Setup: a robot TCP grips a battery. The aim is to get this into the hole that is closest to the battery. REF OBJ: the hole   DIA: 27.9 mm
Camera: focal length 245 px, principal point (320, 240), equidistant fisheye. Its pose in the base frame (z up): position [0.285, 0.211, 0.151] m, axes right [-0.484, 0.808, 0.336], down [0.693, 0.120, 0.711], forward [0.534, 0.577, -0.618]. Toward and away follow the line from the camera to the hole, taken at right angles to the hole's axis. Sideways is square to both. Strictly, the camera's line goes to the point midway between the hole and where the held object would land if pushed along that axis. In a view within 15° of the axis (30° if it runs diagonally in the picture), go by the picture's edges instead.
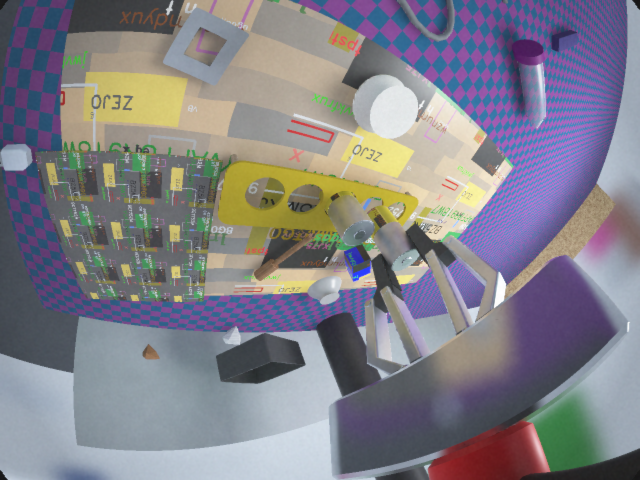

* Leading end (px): (375, 216)
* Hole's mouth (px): (369, 209)
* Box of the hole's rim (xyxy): [355, 196, 383, 221]
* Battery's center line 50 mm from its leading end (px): (406, 260)
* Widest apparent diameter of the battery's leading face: 30 px
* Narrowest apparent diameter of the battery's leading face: 18 px
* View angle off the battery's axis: 53.8°
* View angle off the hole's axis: 51.6°
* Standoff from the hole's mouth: 8.6 mm
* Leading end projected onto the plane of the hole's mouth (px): (371, 210)
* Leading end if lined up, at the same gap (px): (374, 215)
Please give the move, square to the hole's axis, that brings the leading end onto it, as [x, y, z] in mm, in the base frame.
[-0.8, -2.2, 0.0]
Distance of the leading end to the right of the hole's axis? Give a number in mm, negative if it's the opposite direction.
+0.2
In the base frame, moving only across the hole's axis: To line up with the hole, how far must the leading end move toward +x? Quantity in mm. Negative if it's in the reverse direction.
-0.8
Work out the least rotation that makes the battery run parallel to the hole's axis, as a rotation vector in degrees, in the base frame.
[0, 0, 0]
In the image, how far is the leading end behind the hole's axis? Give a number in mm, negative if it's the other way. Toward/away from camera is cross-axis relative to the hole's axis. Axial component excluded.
+2.3
